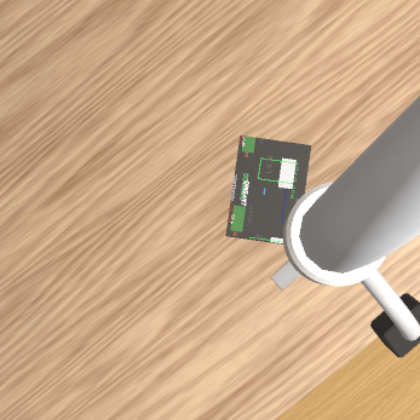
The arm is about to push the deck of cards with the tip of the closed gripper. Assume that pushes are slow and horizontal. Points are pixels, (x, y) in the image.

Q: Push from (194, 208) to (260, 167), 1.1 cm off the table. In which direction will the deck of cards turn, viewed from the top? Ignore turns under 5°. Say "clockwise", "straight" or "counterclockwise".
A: clockwise
